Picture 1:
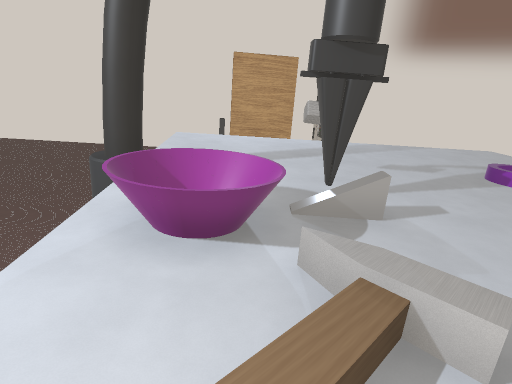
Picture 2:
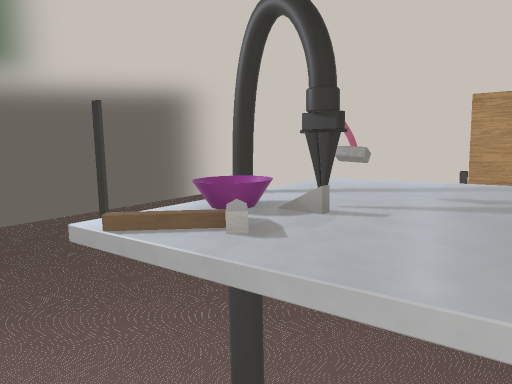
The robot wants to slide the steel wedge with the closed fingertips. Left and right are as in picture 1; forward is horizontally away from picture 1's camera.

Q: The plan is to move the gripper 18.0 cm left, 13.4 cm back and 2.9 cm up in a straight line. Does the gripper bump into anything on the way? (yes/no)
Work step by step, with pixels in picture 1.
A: Path of the gripper's tip: (328, 184) to (147, 181)
Height above the table: 1.6 cm to 4.4 cm
After 8.7 cm, a finger hits the bowl at (271, 160).
Answer: yes
